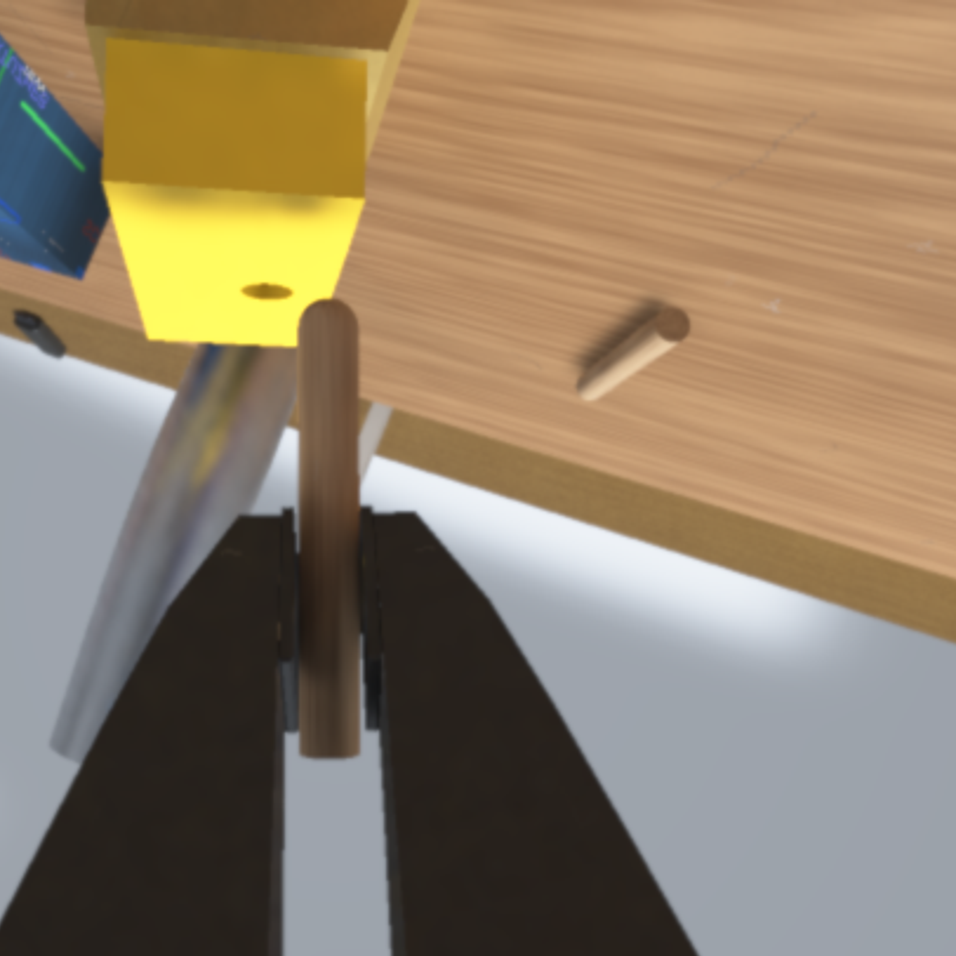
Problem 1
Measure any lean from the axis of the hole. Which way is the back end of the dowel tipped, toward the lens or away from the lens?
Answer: Away from the lens
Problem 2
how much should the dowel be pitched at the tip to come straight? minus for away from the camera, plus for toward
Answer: -2°
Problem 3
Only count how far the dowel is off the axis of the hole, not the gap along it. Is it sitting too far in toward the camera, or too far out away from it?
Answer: Too far in toward the camera
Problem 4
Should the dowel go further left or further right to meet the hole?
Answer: left
